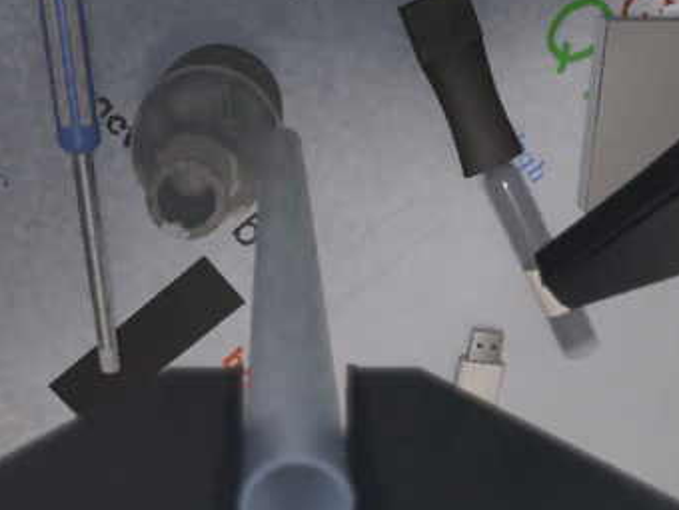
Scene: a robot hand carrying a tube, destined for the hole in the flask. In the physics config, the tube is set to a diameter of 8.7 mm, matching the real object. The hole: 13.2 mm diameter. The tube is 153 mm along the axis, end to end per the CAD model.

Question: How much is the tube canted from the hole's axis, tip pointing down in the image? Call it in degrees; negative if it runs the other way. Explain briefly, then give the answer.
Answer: Tip at [281, 147]
50 mm back along its center line: [283, 202]
If it were straight, that would be at [282, 199]
The difference has a component of 2.7 px down in the image
At about 5.97 px/mm, that's 2.7 / 5.97 = 0.5 mm
Its tail end leans asin(0.5 / 50) = 1° that way, so its tip points up in the image
=> -1
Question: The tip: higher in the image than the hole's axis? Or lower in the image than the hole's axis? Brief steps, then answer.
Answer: Tip at [281, 147], hole at [186, 199]
Gap along the axis ≈ 10.9 mm
Pushed straight in, it lands at [281, 139]
Its miss has a component of 60.5 px up in the image
Scale that way ≈ 4.54 px/mm
Offset = 60.5 / 4.54 = 13.3 mm
=> Higher
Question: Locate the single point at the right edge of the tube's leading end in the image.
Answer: [302, 147]
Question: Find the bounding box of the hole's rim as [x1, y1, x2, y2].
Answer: [157, 170, 216, 228]
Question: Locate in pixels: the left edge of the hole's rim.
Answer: [157, 199]
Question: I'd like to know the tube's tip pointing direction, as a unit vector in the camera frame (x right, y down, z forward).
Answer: [-0.01, -0.41, 0.91]
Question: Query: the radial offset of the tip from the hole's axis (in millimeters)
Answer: 25.1 mm
